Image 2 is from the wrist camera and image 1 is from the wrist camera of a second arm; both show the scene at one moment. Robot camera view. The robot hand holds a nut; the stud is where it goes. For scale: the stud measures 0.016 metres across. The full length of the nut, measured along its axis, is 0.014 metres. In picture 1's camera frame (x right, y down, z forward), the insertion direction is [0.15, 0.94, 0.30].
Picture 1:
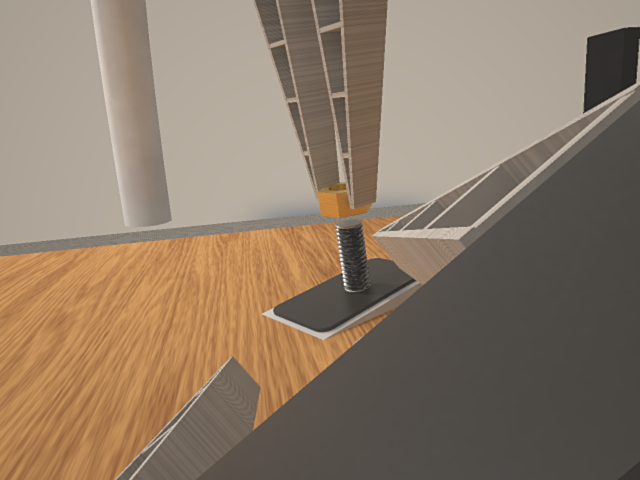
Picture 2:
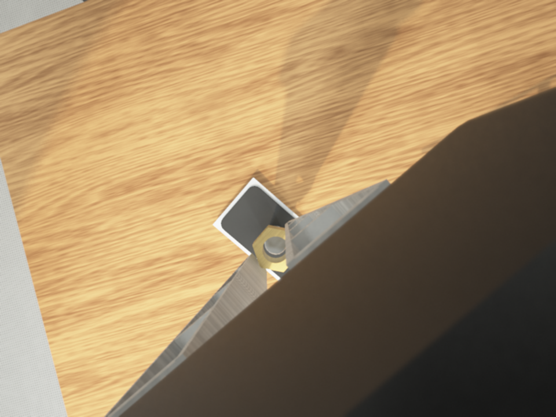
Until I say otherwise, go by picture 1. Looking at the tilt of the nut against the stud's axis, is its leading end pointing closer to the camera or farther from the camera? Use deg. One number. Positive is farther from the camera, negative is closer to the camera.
0
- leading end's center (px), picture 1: [346, 210]
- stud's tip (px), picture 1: [348, 222]
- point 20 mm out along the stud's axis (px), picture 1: [343, 188]
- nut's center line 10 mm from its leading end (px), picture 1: [344, 193]
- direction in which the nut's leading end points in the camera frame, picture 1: [0.15, 0.94, 0.30]
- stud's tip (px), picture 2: [275, 243]
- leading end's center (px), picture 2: [275, 245]
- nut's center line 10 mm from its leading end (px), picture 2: [275, 248]
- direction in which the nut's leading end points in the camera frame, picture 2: [-0.01, -0.05, 1.00]
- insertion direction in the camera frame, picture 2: [-0.01, -0.06, 1.00]
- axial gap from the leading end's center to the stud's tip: 7.2 mm
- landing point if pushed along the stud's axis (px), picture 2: [275, 243]
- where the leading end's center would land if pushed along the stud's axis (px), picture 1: [348, 222]
